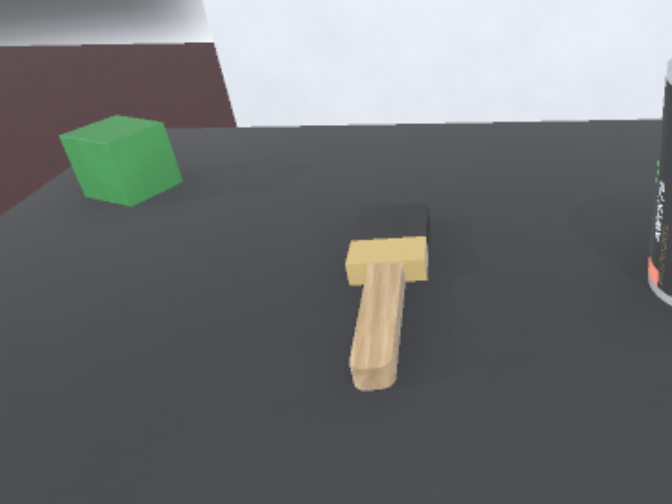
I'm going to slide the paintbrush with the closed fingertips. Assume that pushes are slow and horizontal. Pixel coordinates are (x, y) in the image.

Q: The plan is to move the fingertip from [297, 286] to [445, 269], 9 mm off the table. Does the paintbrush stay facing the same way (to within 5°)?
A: No
